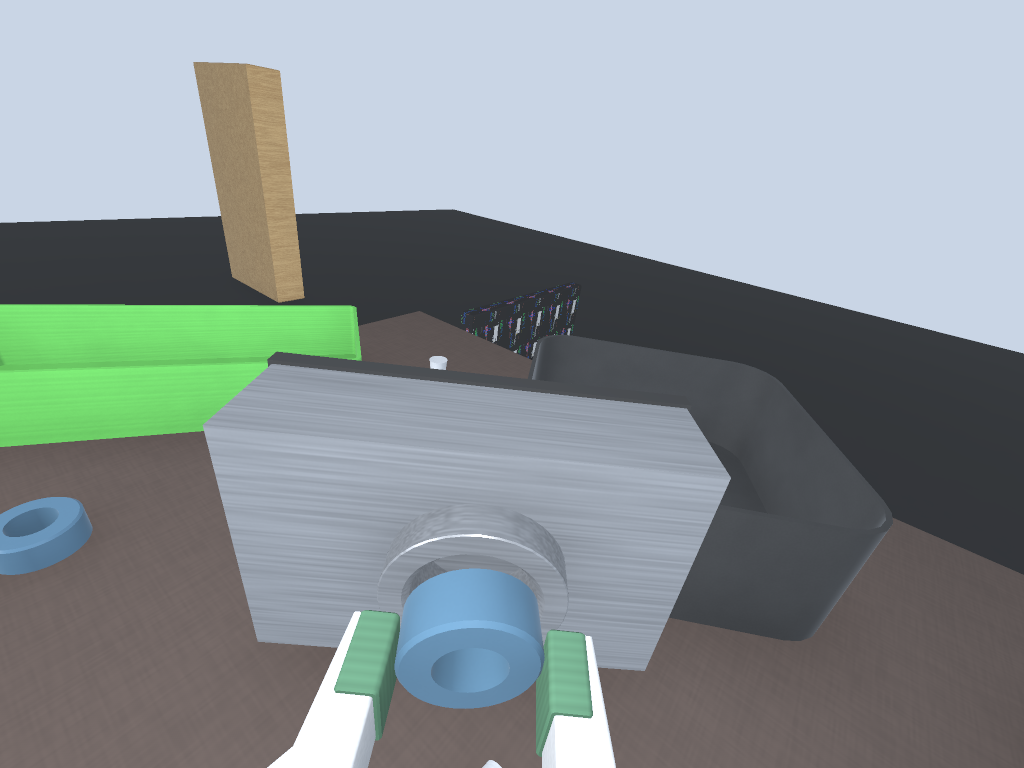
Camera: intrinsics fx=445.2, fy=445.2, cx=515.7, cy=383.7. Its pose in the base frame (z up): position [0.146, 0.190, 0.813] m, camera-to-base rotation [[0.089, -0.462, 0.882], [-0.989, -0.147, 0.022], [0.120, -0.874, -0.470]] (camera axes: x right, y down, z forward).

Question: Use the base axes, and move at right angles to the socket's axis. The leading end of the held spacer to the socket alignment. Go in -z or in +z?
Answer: -z

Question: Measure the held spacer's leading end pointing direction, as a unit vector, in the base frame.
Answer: [0.99, 0.16, 0.00]

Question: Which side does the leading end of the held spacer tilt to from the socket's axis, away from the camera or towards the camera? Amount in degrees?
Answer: 0 degrees

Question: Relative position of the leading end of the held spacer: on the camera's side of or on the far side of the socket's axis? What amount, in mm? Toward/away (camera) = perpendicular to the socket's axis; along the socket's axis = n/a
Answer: 11 mm to the camera's side

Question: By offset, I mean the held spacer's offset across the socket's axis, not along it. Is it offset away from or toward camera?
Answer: Toward

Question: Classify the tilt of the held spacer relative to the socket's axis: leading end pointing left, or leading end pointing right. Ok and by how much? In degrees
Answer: 4 degrees left

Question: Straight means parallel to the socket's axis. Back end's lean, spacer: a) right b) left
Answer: a

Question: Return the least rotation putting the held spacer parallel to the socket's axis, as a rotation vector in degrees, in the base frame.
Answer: [0, 0, -4]

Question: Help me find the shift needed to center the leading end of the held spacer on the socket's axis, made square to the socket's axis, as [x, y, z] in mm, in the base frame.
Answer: [0.0, -0.3, -11.2]

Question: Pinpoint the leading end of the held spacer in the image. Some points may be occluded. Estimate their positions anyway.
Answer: (471, 614)

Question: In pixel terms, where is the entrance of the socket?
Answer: (473, 604)

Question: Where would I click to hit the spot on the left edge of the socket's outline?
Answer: (408, 599)

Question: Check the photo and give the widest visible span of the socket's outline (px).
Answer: 130

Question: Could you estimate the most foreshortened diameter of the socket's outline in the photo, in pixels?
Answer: 83

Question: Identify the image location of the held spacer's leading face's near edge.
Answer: (476, 568)

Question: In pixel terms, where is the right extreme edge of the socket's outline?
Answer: (537, 609)

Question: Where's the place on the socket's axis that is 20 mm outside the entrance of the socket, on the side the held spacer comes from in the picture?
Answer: (465, 677)

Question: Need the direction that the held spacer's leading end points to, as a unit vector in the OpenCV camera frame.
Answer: [-0.07, -0.48, 0.87]

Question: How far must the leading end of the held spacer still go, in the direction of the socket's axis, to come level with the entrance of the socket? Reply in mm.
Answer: 11 mm

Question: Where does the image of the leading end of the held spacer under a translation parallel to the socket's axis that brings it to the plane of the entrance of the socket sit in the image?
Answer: (475, 578)

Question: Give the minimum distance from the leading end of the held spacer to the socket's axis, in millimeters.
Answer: 11
